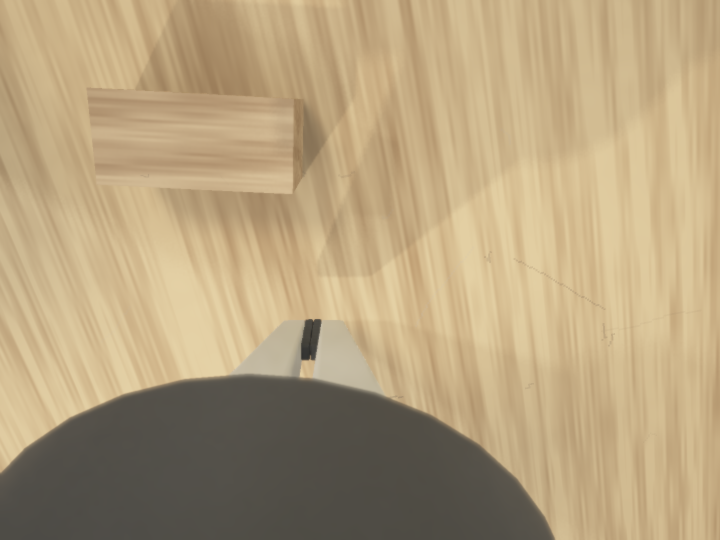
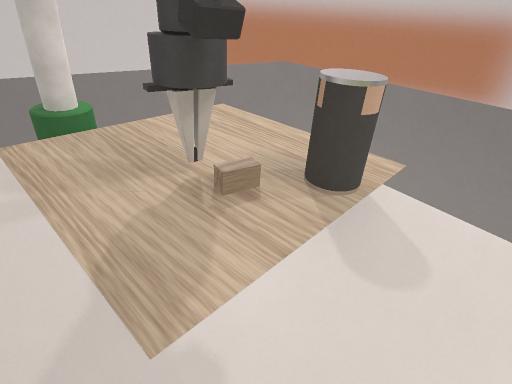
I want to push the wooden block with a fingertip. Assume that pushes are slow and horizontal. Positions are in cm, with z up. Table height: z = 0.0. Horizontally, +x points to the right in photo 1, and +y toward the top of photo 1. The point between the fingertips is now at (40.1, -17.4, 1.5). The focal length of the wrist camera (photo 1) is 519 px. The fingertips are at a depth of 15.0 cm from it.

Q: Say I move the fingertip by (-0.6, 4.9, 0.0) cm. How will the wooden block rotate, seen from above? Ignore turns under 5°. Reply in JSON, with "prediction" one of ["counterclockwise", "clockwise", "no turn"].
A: {"prediction": "counterclockwise"}

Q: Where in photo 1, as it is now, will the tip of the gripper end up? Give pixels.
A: (284, 154)

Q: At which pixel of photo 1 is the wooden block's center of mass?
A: (208, 138)
